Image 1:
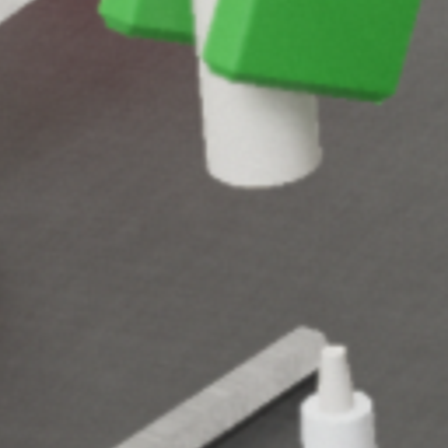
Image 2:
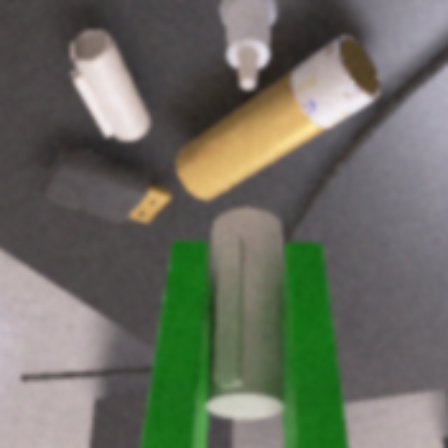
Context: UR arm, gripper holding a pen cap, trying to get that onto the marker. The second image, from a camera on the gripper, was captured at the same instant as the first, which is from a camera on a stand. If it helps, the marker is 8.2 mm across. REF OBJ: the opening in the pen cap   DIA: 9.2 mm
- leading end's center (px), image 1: [264, 164]
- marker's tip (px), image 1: [333, 351]
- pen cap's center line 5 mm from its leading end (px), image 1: [260, 120]
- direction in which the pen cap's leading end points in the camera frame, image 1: [0.01, 0.91, 0.40]
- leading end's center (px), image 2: [247, 226]
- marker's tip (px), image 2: [247, 83]
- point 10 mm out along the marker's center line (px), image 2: [247, 128]
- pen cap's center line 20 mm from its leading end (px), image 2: [246, 335]
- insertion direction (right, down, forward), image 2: [0.01, -0.89, 0.46]
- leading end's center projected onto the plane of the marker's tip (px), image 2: [248, 112]
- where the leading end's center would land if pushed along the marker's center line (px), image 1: [280, 374]
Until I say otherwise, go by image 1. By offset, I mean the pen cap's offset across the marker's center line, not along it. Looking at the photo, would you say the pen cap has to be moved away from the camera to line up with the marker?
Yes
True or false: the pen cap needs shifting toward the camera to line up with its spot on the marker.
False
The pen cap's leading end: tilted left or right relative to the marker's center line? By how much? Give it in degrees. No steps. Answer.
0°
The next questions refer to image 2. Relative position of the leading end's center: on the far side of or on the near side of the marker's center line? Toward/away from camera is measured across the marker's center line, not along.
far side
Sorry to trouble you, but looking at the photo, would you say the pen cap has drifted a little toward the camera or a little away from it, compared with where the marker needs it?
away
